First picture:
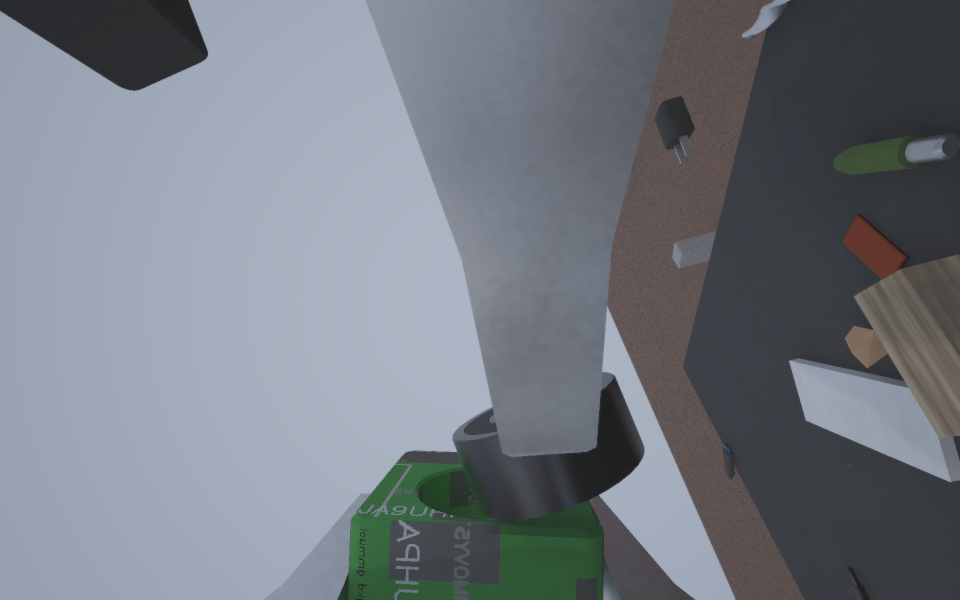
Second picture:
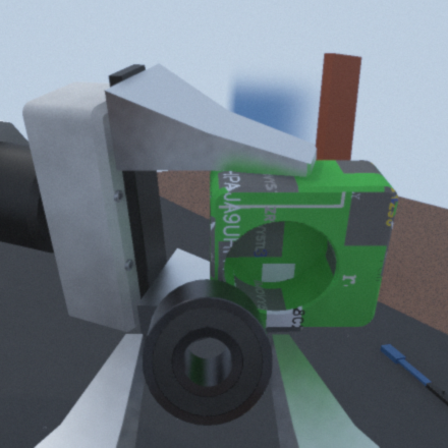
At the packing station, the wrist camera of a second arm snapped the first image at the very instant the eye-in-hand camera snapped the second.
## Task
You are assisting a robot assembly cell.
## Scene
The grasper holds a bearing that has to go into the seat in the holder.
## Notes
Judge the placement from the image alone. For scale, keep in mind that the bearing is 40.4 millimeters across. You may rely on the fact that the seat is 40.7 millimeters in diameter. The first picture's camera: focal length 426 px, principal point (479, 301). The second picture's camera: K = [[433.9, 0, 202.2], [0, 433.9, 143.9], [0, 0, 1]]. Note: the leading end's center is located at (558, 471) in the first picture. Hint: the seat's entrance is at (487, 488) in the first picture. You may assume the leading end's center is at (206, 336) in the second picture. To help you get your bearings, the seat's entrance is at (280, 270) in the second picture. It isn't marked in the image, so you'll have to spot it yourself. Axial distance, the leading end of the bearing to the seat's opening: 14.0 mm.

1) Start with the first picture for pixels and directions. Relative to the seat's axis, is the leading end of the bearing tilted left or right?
Right
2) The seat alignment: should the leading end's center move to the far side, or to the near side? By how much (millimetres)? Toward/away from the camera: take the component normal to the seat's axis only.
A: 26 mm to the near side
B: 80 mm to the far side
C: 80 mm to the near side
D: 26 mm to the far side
D
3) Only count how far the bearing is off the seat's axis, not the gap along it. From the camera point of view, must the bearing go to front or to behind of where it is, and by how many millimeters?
To behind, 26 mm
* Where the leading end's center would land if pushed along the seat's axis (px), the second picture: (206, 306)
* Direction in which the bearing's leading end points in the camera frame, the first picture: [0.36, 0.93, -0.08]
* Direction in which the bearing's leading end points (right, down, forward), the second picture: [0.00, -0.03, 1.00]
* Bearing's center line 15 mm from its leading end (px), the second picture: (207, 359)
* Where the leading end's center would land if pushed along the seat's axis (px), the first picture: (557, 533)
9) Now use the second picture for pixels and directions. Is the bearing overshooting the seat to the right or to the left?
left
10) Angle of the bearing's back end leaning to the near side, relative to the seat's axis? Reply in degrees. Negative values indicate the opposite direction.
22
